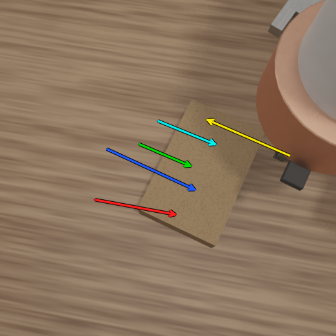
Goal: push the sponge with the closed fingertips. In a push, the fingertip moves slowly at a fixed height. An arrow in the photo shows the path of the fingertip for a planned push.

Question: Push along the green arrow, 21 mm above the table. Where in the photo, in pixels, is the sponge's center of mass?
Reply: (201, 173)

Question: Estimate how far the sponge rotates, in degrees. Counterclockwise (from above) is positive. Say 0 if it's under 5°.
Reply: 0
